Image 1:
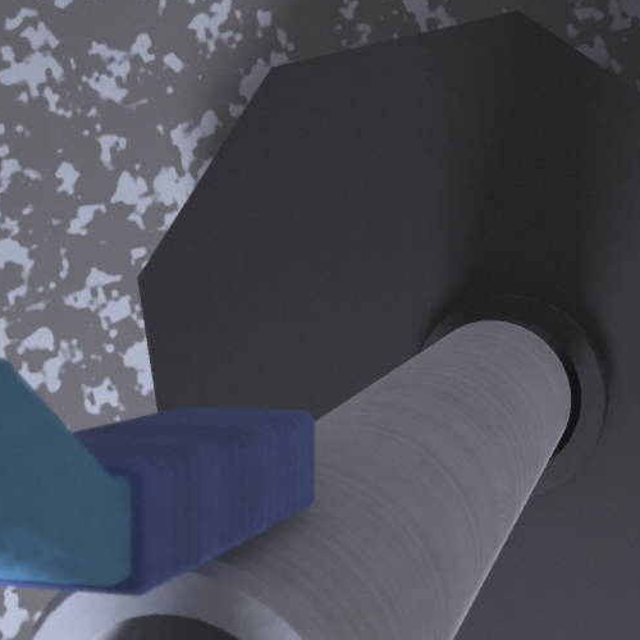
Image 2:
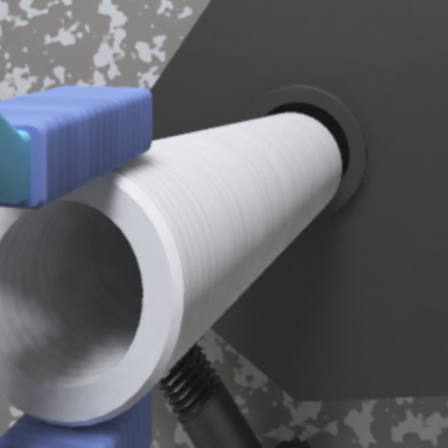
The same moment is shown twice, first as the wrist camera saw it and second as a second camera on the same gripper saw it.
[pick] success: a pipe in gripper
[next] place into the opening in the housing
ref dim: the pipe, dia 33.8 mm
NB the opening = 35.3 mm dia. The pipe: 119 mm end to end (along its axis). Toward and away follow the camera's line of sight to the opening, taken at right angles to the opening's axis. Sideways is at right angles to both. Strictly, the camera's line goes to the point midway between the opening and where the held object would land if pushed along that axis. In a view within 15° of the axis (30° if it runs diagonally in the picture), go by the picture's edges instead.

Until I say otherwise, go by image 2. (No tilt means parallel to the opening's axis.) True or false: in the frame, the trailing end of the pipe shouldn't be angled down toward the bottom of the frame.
False

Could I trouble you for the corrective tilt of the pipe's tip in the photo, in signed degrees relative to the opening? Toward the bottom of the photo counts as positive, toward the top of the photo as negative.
-7°

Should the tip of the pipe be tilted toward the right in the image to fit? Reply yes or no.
no

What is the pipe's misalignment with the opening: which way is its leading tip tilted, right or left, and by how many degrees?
Right, 2 degrees

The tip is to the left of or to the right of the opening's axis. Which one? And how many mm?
0 mm

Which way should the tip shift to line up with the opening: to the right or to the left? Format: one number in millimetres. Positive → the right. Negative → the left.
0

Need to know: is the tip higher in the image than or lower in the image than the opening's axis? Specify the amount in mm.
lower, 1 mm

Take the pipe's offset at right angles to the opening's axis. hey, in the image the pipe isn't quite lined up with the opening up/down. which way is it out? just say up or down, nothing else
down
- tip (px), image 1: (494, 397)
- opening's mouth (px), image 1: (505, 396)
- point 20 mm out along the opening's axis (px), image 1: (481, 408)
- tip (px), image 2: (290, 165)
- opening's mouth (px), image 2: (299, 152)
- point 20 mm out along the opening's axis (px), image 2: (285, 168)
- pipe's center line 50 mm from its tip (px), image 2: (238, 194)
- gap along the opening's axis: 11 mm
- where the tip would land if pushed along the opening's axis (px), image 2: (298, 156)
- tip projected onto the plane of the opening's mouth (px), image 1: (507, 390)
